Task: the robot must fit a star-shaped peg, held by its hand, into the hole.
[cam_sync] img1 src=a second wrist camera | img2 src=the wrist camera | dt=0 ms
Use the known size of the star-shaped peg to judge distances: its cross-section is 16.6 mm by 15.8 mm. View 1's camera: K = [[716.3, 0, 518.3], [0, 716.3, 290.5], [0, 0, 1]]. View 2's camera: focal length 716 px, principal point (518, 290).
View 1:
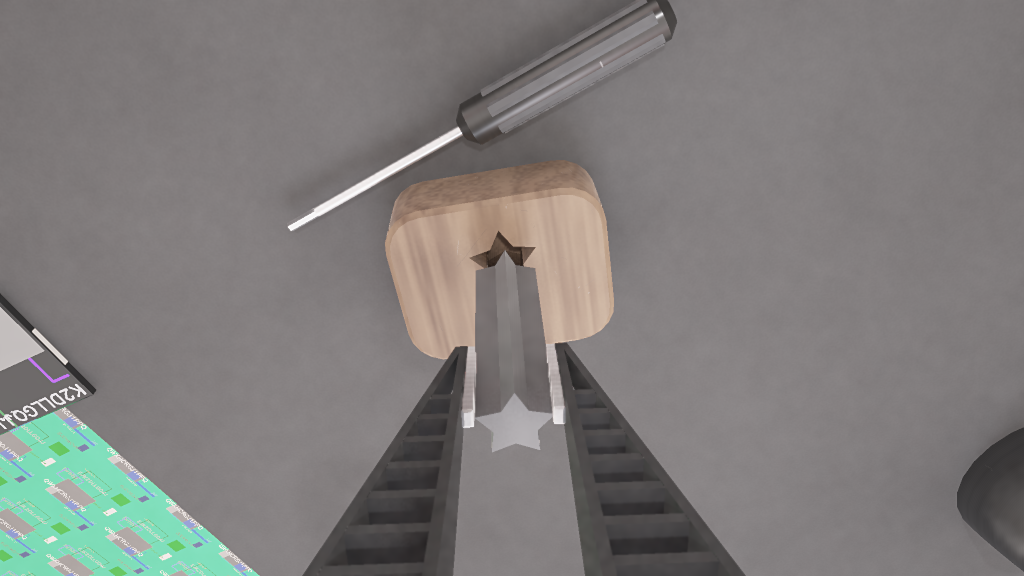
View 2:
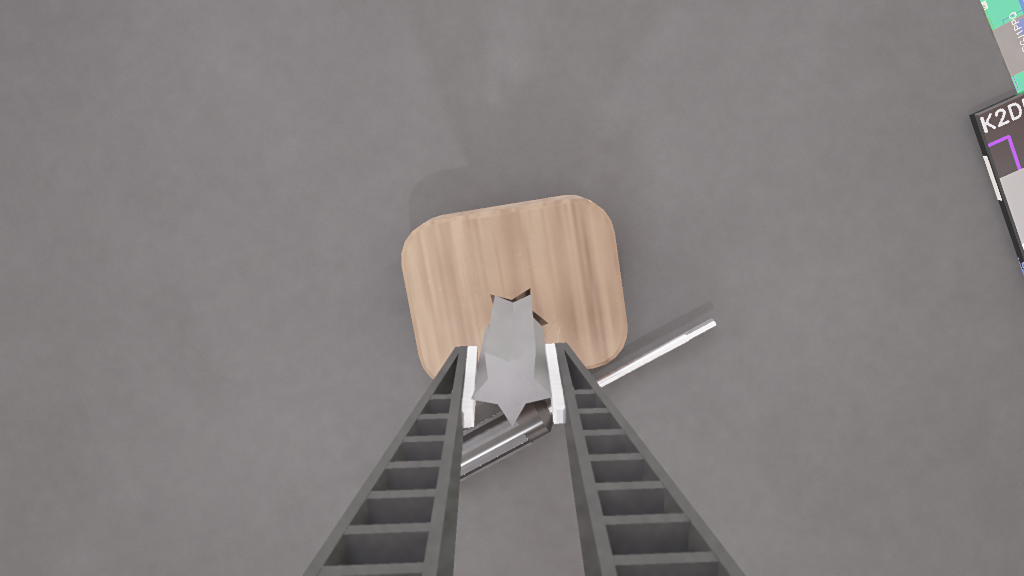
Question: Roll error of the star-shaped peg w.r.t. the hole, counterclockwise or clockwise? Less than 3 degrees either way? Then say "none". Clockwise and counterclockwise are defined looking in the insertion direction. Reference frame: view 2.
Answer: Clockwise

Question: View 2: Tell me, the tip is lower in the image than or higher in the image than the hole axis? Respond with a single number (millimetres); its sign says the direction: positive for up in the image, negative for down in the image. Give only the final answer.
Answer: +1

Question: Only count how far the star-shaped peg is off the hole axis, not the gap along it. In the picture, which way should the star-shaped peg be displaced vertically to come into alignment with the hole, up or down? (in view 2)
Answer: Down

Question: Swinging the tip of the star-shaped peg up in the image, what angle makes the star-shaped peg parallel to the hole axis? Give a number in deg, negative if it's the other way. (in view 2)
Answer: 0

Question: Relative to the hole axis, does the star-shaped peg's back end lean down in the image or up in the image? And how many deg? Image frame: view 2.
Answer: 0 degrees
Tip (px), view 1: (505, 277)
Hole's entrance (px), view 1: (504, 262)
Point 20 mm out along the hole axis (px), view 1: (506, 298)
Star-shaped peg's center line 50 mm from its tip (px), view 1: (513, 391)
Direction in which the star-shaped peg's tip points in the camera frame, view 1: [-0.05, -0.51, 0.86]
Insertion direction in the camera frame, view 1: [-0.05, -0.52, 0.85]
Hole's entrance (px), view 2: (514, 318)
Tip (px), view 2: (513, 319)
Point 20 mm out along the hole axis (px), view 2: (513, 334)
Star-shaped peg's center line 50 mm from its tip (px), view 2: (511, 369)
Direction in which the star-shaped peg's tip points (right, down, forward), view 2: [0.00, -0.18, 0.98]
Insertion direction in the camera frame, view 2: [0.01, -0.18, 0.98]
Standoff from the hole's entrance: 7 mm
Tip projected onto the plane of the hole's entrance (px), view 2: (514, 314)
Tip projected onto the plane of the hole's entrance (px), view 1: (504, 265)

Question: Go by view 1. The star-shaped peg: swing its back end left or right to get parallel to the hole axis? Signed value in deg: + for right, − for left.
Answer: 0

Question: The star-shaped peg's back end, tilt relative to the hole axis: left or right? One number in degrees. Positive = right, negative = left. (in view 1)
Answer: 0
